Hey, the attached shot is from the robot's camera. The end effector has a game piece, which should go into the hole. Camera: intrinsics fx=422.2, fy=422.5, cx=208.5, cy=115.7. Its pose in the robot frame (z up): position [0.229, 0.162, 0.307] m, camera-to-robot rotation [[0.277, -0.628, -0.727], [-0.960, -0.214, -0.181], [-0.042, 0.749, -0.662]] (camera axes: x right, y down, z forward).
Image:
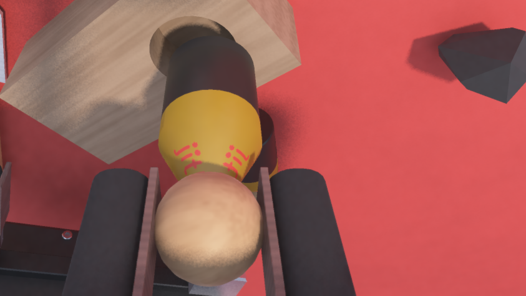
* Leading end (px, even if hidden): [211, 71]
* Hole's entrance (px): [193, 53]
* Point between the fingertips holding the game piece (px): [209, 184]
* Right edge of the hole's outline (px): [237, 56]
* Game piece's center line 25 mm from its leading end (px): [210, 130]
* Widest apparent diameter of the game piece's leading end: 83 px
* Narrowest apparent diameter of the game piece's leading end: 65 px
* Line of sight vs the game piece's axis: 38°
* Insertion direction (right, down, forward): [0.04, -0.75, 0.66]
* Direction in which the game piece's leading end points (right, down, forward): [0.01, -0.70, 0.71]
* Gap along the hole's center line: 5 mm
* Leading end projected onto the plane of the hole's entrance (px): [211, 60]
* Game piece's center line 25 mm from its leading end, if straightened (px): [207, 135]

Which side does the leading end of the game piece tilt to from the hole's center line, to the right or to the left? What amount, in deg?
1° left

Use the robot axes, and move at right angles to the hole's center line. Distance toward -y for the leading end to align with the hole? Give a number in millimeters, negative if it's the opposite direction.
-6

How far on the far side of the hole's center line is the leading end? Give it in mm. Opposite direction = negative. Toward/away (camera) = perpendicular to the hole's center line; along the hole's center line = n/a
2

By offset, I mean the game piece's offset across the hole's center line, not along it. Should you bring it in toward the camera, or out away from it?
In toward the camera

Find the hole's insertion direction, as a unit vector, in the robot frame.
[0.00, 0.00, -1.00]

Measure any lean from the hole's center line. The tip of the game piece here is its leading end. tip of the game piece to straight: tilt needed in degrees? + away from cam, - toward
-4°

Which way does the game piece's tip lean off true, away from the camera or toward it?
Away

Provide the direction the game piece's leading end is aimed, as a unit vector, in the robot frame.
[-0.08, 0.01, -1.00]

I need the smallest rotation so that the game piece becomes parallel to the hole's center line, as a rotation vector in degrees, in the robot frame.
[0, -4, 0]
